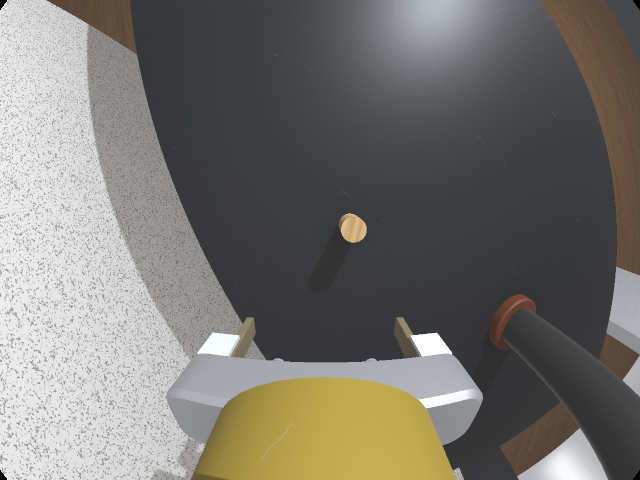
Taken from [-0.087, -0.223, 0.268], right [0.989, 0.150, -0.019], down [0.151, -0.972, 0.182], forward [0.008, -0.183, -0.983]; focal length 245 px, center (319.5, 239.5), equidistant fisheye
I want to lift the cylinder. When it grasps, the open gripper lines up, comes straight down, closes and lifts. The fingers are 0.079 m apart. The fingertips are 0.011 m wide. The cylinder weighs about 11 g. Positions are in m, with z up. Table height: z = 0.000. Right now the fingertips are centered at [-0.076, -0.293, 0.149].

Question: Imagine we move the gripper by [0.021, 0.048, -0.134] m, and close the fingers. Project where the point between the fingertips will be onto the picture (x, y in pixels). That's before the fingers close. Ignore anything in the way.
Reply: [351, 221]

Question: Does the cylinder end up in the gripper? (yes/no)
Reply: yes
